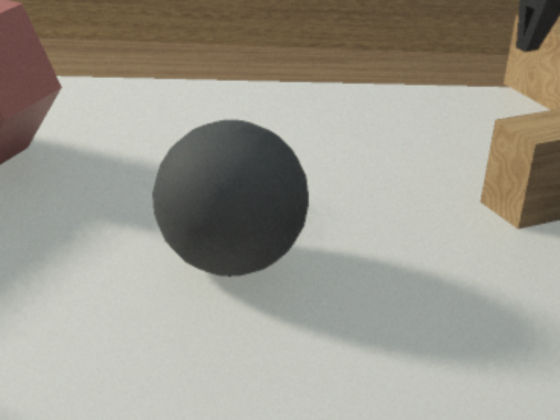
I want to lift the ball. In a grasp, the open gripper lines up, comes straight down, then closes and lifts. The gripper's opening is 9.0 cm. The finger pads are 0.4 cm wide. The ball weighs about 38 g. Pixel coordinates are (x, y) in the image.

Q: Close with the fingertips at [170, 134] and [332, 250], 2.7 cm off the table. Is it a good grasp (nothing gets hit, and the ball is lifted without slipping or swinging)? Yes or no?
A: Yes
